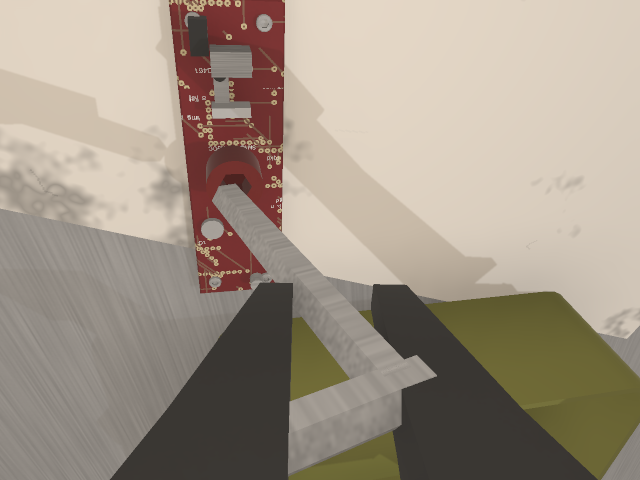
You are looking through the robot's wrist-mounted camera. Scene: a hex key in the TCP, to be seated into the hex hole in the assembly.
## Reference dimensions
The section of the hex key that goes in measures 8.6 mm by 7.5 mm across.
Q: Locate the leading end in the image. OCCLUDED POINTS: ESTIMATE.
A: (227, 197)

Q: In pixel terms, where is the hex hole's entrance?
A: (235, 187)

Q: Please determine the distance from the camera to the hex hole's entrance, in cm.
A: 13.7 cm

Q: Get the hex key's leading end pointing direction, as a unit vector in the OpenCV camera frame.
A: [-0.46, -0.44, 0.78]

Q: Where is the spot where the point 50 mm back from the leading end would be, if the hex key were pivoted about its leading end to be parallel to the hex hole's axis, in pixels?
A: (237, 333)

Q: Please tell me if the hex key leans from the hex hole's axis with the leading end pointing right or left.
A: left

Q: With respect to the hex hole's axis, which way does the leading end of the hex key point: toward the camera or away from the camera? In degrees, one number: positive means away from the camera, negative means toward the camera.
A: 5

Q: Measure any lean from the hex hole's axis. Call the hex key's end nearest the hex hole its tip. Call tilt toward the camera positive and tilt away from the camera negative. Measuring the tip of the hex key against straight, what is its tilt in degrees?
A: -5°

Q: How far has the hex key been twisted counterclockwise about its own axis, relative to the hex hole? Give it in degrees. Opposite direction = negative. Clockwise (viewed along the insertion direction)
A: 0

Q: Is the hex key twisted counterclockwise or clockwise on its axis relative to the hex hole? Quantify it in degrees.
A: 0°

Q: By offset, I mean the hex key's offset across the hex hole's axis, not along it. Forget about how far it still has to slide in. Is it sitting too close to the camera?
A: Yes
